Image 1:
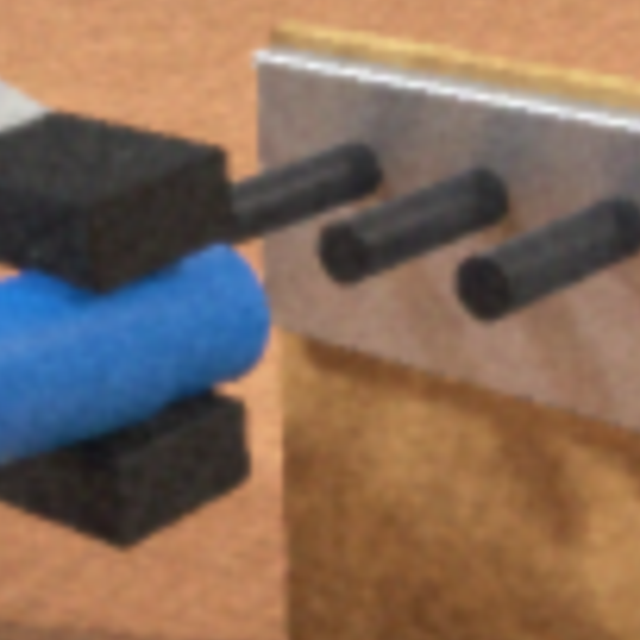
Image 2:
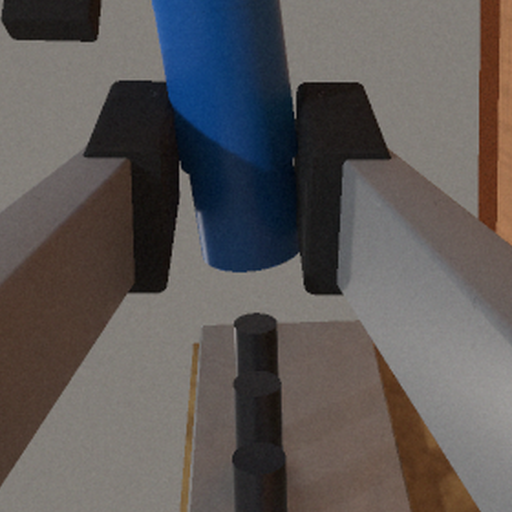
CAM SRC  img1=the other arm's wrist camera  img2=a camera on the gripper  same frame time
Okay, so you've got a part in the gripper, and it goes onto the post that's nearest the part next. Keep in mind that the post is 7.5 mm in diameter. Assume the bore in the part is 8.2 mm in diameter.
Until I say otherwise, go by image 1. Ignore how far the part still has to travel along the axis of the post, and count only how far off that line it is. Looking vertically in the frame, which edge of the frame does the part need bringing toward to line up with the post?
The top edge

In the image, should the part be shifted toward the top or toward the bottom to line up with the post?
Toward the top

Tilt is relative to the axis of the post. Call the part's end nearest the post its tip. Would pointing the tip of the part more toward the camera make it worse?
No

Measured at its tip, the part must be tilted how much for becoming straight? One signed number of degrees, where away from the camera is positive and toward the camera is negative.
-3°

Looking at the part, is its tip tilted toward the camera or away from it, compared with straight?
away

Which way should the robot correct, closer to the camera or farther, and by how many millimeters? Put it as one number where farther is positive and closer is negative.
+1 mm

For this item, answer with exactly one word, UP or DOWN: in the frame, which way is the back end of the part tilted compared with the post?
UP

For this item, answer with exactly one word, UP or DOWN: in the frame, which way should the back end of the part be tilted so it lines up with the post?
DOWN

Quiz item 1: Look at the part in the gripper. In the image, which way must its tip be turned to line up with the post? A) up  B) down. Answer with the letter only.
A
